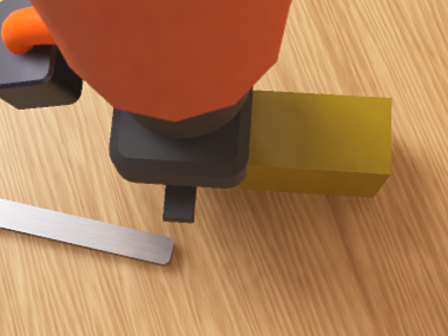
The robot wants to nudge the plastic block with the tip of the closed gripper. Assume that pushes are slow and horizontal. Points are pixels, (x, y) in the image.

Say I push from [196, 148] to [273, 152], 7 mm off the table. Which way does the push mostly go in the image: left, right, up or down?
right

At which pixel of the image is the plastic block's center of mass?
[312, 145]

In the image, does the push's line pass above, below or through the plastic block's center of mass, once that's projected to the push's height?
Through it

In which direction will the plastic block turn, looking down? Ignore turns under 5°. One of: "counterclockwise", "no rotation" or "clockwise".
no rotation
